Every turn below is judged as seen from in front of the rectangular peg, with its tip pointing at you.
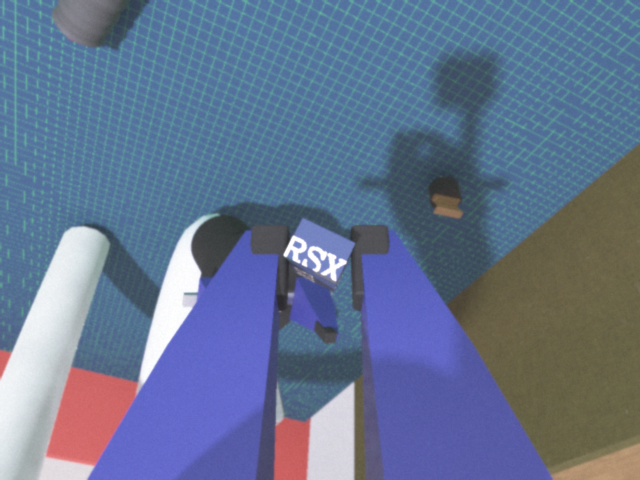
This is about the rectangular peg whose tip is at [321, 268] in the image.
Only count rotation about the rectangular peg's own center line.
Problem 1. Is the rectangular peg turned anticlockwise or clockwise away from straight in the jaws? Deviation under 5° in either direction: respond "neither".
anticlockwise
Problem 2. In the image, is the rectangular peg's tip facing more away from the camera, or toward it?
away
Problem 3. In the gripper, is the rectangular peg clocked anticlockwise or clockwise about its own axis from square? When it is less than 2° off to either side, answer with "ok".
anticlockwise
